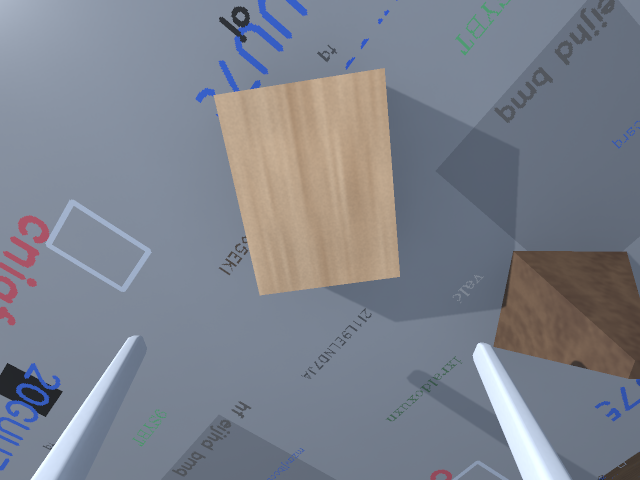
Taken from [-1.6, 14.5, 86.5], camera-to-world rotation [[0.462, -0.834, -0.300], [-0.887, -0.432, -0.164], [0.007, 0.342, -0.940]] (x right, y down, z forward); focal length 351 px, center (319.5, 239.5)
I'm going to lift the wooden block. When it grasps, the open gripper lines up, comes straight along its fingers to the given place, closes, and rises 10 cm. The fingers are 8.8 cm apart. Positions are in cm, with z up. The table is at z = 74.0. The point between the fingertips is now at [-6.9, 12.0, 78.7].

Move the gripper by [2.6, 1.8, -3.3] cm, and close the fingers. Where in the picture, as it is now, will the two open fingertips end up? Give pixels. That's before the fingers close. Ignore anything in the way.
[163, 198] and [433, 206]

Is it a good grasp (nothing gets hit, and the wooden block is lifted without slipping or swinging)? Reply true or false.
true

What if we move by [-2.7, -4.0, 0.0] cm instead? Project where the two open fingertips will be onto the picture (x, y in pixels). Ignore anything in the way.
[245, 458] and [529, 462]

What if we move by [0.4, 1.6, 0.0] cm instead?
[88, 305] and [433, 313]

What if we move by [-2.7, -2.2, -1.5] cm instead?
[204, 399] and [461, 404]

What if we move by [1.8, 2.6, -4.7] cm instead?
[150, 198] and [392, 204]

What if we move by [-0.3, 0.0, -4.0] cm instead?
[191, 283] and [425, 289]
